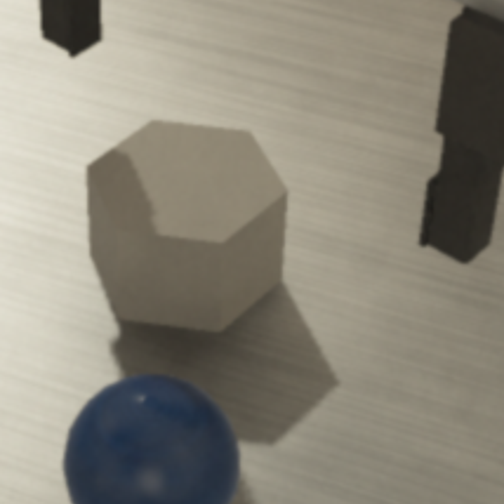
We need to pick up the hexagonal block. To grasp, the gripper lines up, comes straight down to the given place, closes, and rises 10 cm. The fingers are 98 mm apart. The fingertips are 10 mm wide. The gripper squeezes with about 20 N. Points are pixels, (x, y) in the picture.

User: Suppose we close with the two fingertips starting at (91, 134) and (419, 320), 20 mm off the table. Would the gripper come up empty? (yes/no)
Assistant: no
